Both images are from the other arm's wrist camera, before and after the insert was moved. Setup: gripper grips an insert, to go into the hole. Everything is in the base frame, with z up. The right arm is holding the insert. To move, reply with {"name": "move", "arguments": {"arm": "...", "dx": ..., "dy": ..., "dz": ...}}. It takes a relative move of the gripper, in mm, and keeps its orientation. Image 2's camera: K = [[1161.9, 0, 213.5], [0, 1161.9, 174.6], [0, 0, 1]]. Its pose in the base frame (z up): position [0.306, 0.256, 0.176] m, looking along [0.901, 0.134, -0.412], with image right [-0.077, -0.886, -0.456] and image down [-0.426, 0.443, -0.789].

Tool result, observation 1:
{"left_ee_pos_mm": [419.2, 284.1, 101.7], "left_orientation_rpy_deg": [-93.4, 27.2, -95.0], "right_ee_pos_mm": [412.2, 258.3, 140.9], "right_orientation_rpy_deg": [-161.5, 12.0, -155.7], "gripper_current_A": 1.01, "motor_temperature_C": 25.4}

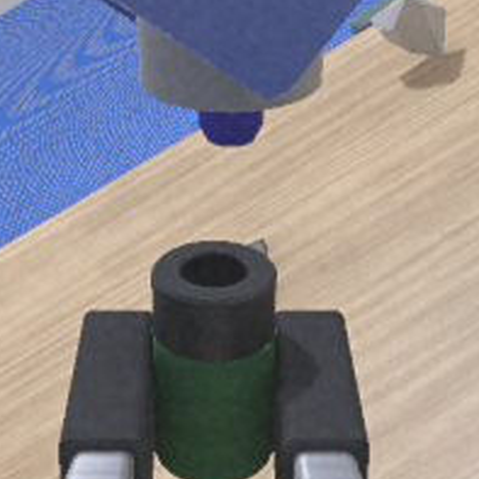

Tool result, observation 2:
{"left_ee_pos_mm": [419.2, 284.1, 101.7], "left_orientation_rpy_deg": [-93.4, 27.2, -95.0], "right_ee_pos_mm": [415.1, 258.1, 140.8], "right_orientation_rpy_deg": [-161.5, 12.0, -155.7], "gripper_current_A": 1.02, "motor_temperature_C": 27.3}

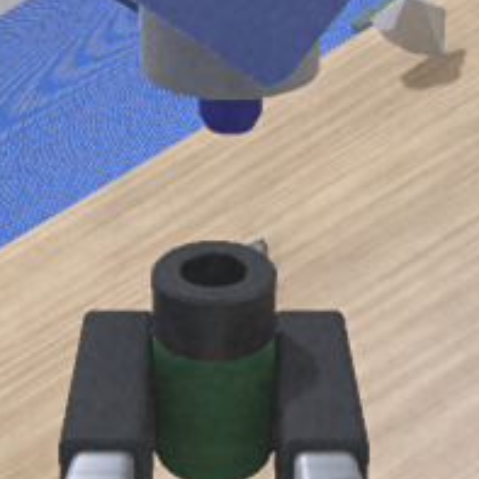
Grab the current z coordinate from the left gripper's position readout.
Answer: 101.7 mm
